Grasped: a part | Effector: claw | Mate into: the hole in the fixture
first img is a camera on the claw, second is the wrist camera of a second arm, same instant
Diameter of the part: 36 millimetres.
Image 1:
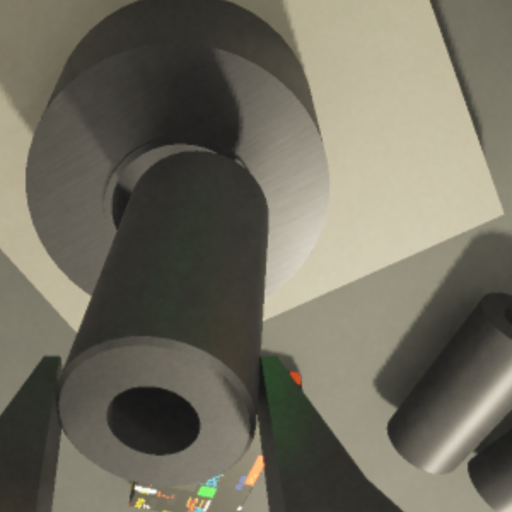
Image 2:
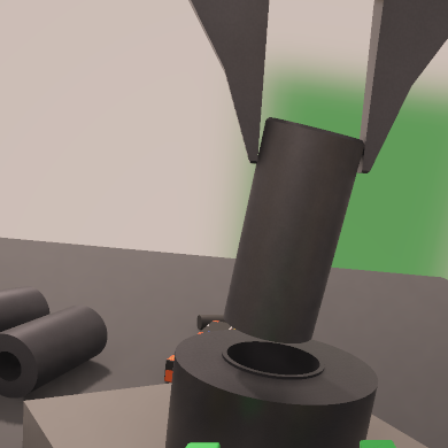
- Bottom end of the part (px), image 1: (197, 219)
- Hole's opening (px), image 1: (181, 211)
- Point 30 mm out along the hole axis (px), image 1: (176, 273)
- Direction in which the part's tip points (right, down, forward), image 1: [0.14, -0.66, 0.74]
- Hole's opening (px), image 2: (273, 356)
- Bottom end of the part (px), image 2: (268, 325)
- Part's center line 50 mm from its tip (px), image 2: (298, 199)
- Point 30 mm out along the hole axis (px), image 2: (284, 286)
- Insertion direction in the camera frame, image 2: [-0.15, 0.95, 0.29]
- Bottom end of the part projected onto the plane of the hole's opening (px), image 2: (262, 361)
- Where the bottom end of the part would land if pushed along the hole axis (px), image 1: (199, 190)

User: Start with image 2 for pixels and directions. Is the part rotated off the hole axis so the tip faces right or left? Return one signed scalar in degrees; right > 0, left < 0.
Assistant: -5

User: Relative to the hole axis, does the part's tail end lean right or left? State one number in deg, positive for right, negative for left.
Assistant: 5

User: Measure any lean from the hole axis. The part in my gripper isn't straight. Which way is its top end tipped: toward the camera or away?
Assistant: Toward the camera.

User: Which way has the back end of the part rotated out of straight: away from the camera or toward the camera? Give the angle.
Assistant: Toward the camera, 2°

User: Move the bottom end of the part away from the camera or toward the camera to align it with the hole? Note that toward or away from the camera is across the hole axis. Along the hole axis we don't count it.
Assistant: Away
